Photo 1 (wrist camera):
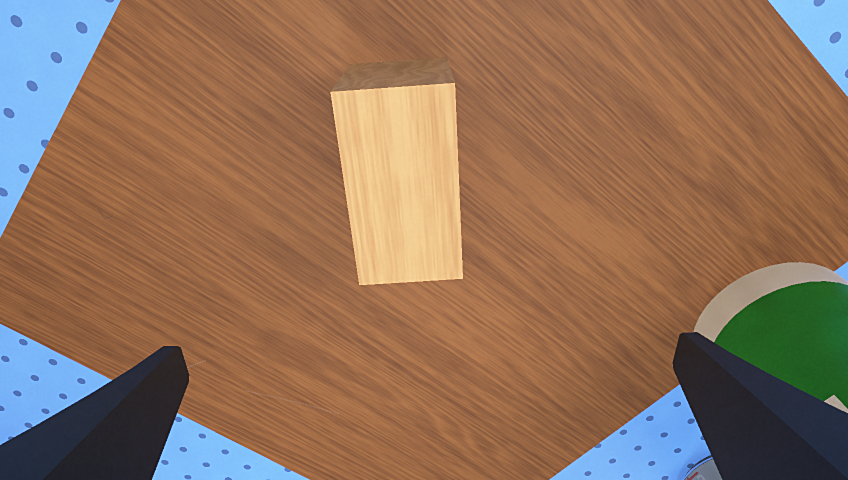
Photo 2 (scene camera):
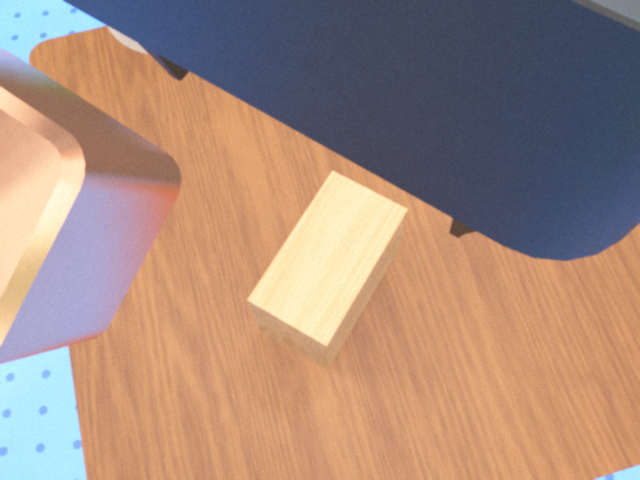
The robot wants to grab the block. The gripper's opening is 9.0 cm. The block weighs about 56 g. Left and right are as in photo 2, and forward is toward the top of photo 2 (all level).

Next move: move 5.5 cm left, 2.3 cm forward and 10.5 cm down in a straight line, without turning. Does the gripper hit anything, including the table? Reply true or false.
true
